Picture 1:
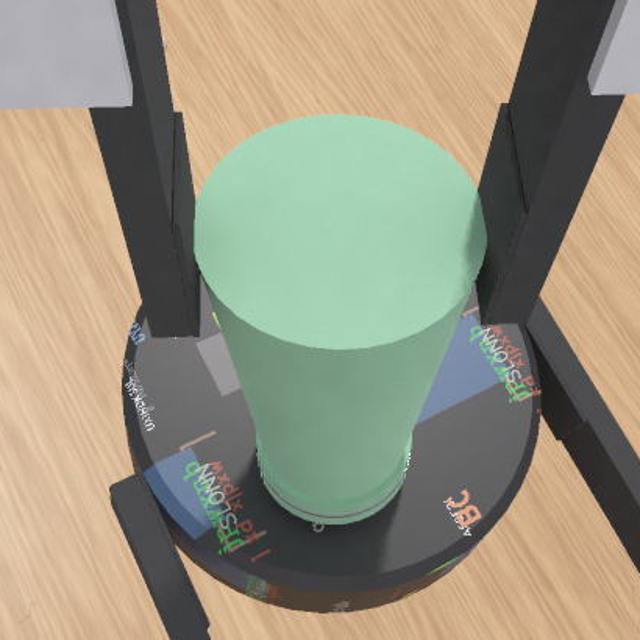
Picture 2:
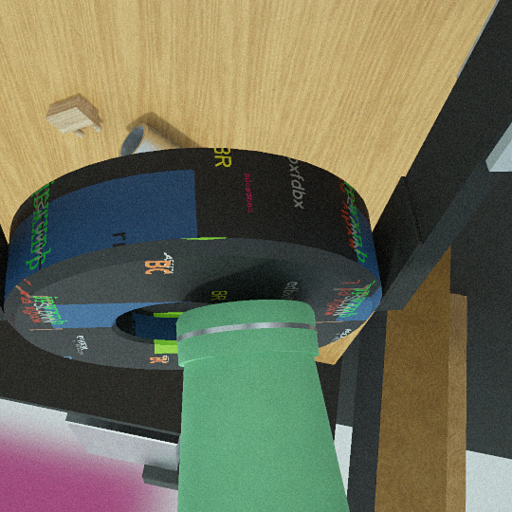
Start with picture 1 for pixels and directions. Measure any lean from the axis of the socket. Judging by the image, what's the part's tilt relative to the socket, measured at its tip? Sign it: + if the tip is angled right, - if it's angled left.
7.6°

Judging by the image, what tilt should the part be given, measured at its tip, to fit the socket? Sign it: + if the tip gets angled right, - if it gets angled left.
-7.6°

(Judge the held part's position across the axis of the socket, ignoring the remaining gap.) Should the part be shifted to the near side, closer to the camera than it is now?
No

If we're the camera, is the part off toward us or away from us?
toward us

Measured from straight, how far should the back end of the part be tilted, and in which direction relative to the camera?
4.7°, toward the camera
